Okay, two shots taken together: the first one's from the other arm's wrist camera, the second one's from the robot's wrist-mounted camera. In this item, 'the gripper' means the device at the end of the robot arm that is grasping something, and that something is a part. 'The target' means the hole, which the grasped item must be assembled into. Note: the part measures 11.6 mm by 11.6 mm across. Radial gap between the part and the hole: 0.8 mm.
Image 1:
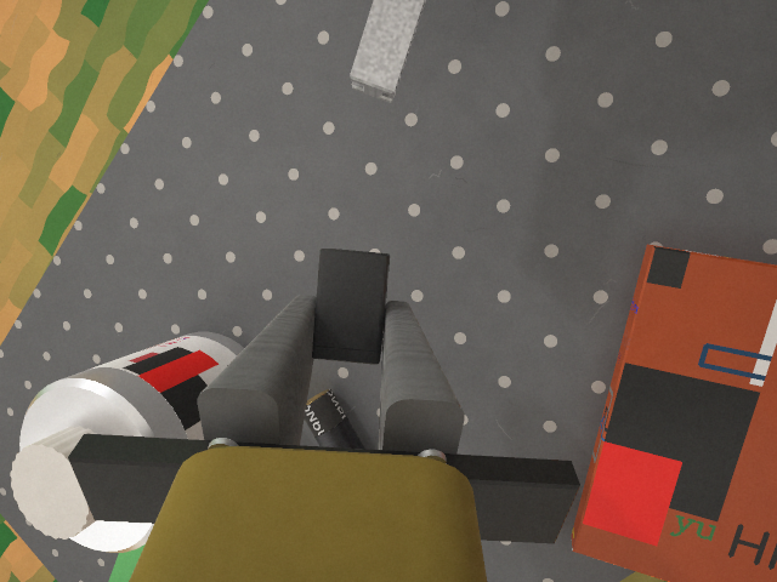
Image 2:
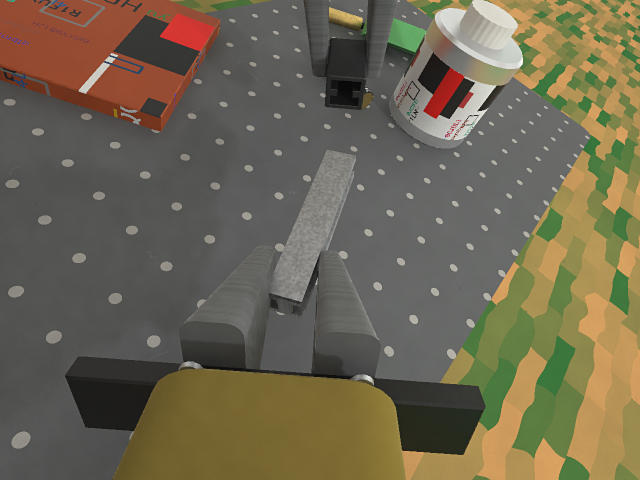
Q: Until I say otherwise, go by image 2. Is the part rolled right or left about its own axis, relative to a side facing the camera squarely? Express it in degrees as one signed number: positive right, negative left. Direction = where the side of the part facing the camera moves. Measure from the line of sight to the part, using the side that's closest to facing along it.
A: -13
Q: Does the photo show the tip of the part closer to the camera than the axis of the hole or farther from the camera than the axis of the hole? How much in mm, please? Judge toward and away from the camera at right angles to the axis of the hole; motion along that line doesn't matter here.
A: 0 mm
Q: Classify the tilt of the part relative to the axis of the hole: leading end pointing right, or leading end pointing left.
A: right
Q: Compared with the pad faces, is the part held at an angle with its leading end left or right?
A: right
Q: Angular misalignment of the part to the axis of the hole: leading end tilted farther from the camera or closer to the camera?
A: farther
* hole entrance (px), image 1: [357, 251]
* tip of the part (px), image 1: [371, 91]
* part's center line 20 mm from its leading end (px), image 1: [396, 13]
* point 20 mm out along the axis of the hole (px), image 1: [363, 175]
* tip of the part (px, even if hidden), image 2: [341, 162]
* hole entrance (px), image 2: [344, 93]
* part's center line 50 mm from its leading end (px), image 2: [300, 264]
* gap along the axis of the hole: 42 mm
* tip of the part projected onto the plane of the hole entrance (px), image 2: [344, 93]
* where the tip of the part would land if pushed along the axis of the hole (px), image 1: [358, 251]
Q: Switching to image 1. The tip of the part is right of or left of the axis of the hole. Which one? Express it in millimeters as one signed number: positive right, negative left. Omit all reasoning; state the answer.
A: 0
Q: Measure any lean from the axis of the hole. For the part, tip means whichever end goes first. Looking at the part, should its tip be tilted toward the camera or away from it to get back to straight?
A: toward
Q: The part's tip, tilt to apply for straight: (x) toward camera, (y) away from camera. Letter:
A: x
